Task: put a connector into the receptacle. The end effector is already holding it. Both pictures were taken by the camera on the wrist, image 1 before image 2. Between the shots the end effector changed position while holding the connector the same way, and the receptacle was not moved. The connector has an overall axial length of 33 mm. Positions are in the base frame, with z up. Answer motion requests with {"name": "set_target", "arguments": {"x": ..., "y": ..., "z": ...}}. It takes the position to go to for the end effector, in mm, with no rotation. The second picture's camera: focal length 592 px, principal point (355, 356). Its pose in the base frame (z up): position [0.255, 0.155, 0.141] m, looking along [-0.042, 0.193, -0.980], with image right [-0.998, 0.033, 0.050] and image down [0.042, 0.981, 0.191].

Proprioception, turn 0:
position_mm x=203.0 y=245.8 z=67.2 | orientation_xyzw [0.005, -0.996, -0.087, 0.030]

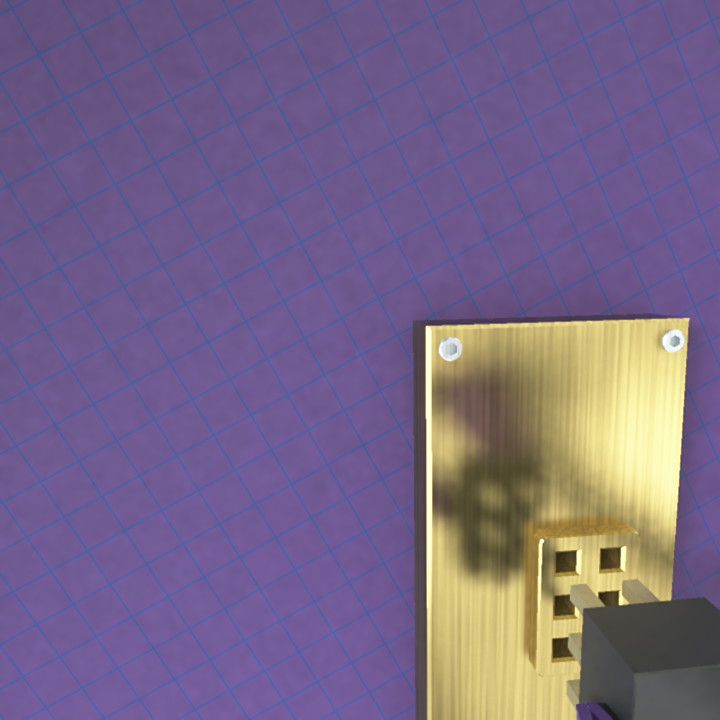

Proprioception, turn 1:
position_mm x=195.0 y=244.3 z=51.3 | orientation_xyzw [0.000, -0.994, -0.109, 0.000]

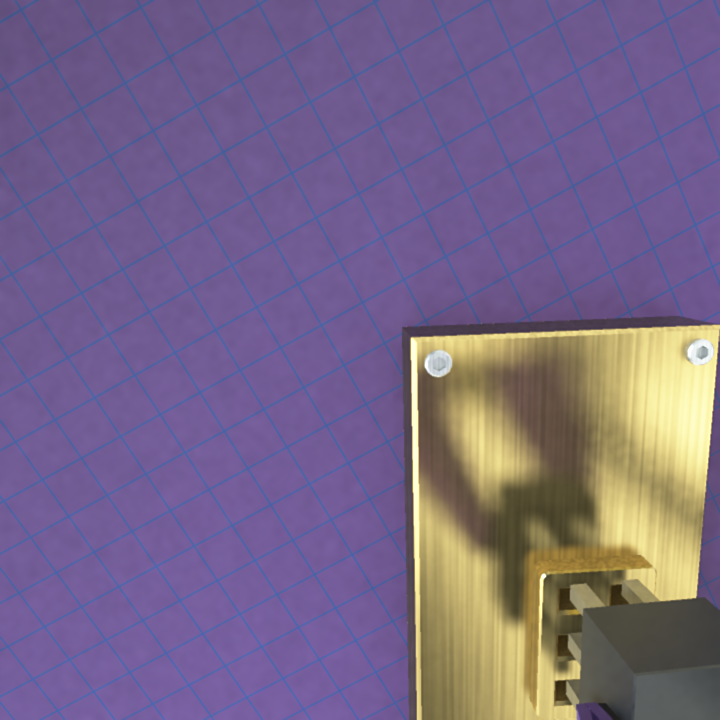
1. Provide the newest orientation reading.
[0.000, -0.994, -0.109, 0.000]

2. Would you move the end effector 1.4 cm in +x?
{"name": "set_target", "arguments": {"x": 209.0, "y": 244.3, "z": 51.3}}
